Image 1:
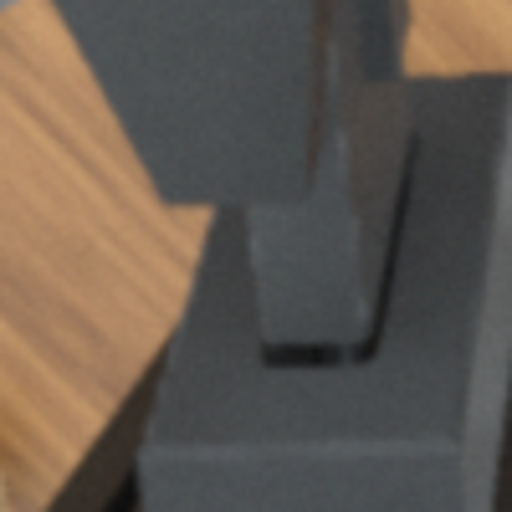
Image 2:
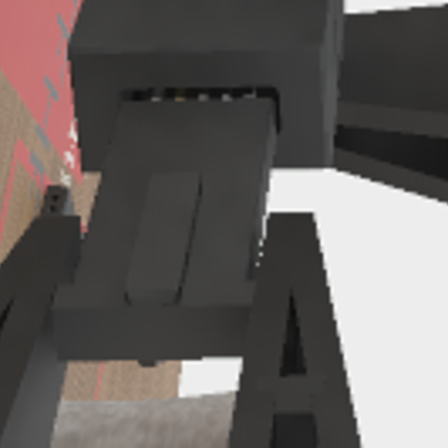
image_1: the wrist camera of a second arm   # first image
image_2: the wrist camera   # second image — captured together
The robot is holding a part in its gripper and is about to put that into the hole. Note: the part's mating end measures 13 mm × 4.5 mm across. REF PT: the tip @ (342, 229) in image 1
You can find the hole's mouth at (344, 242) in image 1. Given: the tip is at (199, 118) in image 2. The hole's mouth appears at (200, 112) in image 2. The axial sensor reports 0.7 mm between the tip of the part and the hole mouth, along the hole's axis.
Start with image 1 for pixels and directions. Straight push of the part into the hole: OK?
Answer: Yes. It's lined up and straight, so slide it straight in.

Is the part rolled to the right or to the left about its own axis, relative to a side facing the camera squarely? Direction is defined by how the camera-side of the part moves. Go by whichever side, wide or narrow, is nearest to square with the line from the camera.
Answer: Left
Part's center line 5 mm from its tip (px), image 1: (332, 142)
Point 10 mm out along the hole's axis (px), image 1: (322, 65)
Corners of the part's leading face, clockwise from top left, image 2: (120, 98), (273, 95), (276, 138), (124, 141)
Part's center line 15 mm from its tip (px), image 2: (169, 261)
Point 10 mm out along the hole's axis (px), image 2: (181, 202)
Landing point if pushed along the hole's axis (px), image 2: (200, 112)
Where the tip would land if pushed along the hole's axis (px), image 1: (344, 242)
